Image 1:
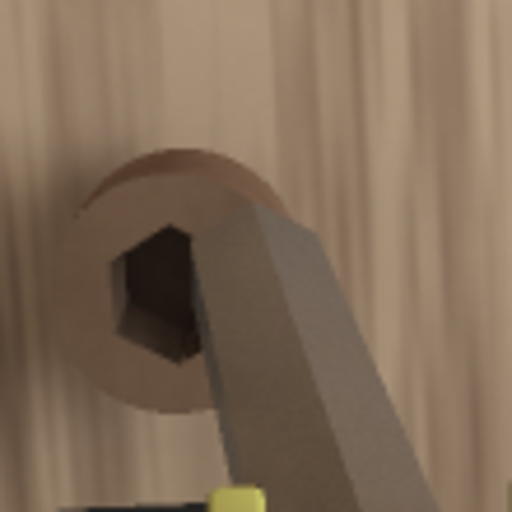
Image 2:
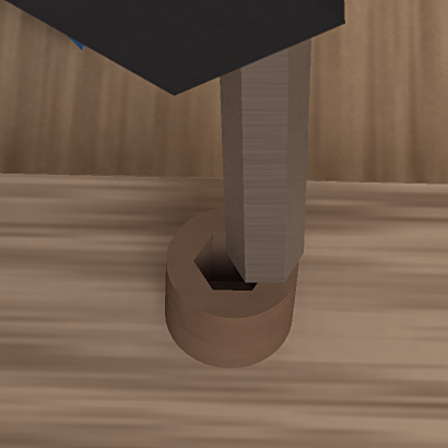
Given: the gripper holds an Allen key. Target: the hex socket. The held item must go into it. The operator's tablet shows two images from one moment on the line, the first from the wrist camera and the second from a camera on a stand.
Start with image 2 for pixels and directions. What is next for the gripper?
Tilt the Allen key's back end 3 degrees right and 6 degrees away from the camera, pivoting on its tip. Move the Allen key 3.7 mm left and 5.5 mm away from the camera. Then guide it straight in.
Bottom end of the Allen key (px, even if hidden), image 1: (255, 270)
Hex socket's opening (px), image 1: (174, 295)
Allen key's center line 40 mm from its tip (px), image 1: (318, 469)
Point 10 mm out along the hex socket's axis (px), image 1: (163, 326)
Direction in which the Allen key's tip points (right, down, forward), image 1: [-0.17, -0.26, 0.95]
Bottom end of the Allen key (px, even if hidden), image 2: (264, 254)
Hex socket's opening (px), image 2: (232, 261)
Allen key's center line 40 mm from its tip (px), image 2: (264, 62)
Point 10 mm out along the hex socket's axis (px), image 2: (235, 214)
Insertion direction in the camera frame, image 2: [-0.03, 0.55, 0.83]
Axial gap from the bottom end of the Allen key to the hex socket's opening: 10.5 mm
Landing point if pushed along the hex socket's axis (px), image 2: (260, 303)
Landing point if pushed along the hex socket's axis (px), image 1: (261, 240)
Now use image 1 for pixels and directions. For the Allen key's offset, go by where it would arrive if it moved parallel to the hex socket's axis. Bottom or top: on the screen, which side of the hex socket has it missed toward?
top
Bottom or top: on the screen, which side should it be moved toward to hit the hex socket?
bottom
